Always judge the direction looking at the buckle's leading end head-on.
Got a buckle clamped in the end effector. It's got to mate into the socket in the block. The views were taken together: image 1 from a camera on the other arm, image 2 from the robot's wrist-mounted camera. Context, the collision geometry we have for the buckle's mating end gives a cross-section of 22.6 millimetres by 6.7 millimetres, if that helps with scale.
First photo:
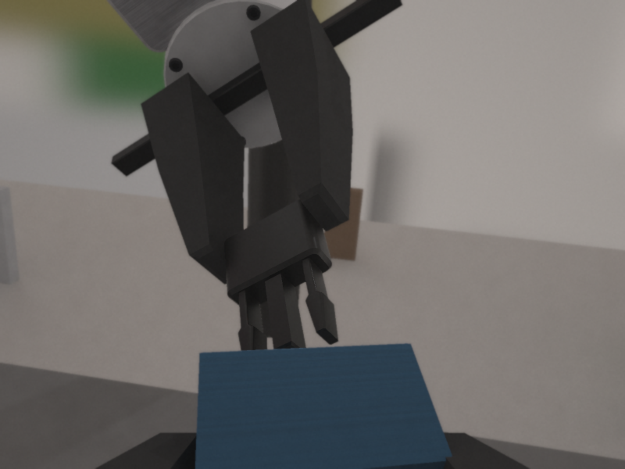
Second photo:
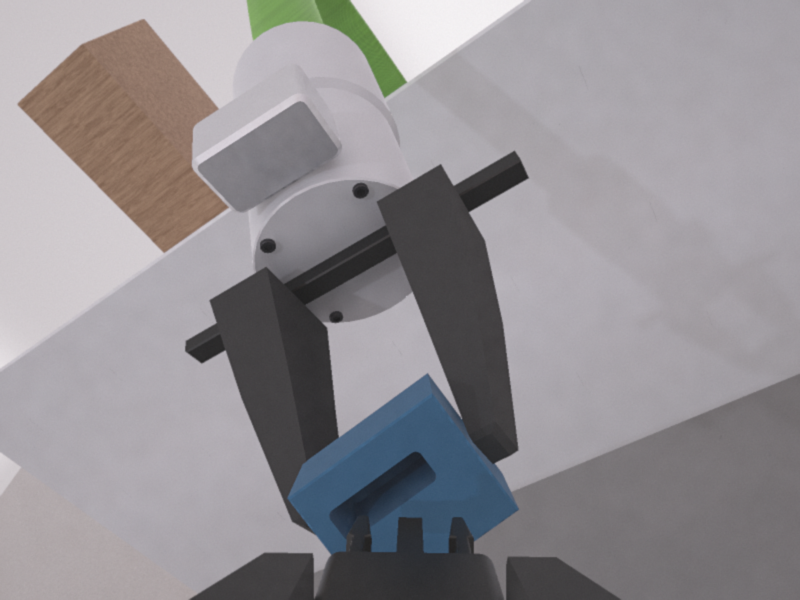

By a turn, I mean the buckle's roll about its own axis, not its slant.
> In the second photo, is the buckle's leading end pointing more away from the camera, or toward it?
Away
